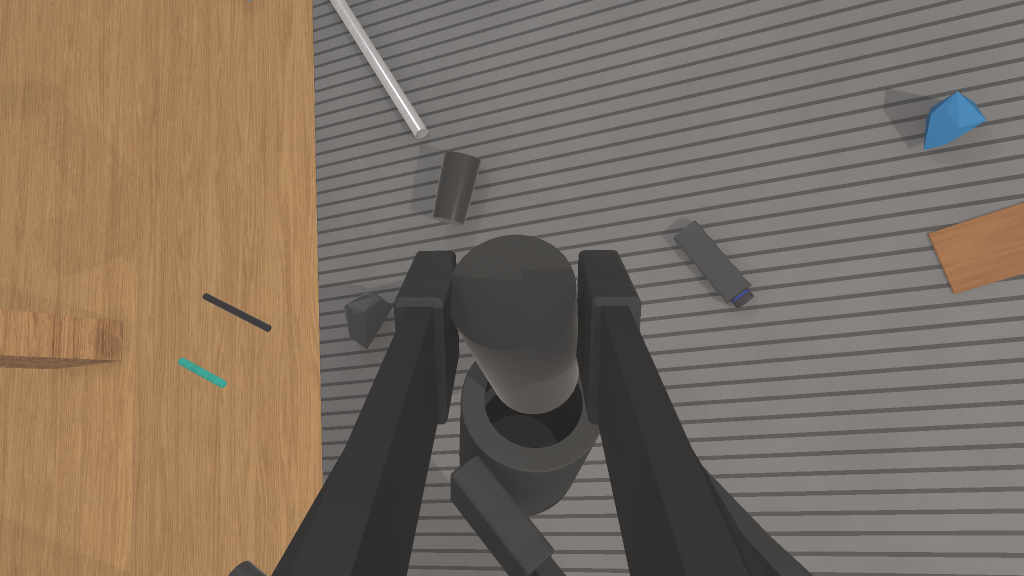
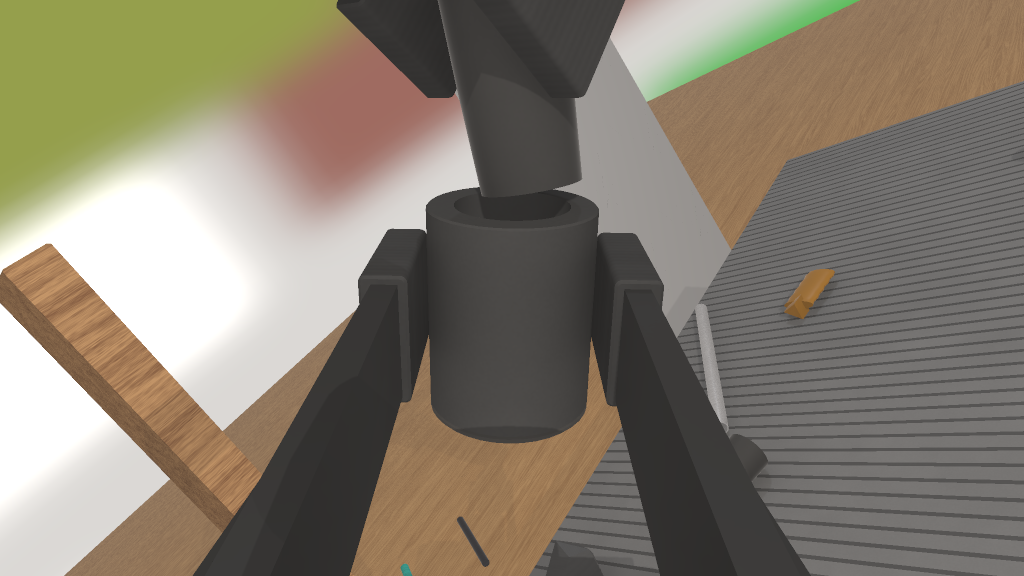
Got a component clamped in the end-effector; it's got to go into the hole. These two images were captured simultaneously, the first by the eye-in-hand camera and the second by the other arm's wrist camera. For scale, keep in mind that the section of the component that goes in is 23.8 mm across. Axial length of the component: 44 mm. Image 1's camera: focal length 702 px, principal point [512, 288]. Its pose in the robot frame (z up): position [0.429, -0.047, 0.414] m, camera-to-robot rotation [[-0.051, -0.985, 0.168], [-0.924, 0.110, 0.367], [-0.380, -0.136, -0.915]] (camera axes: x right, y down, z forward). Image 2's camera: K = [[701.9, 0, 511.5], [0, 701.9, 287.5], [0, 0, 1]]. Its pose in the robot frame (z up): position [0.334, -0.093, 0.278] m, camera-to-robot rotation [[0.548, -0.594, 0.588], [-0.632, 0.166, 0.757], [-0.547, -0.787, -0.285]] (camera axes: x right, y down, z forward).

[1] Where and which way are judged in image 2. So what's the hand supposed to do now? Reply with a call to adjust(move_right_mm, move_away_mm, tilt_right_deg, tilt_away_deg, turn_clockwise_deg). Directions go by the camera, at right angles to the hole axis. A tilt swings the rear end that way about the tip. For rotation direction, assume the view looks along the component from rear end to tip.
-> adjust(-3.9, -4.8, 11, -6, 0)
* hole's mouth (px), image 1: [533, 399]
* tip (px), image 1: [534, 371]
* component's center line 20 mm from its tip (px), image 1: [525, 339]
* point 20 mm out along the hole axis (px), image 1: [542, 366]
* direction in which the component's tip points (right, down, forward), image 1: [0.13, 0.47, 0.87]
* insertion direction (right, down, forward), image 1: [-0.07, 0.51, 0.86]
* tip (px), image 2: [531, 186]
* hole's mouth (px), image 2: [512, 204]
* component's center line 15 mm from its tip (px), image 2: [520, 114]
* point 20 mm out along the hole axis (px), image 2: [514, 105]
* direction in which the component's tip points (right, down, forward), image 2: [0.17, 0.95, 0.26]
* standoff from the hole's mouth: 3 mm
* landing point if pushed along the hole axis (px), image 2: [531, 199]
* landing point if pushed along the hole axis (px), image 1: [533, 376]
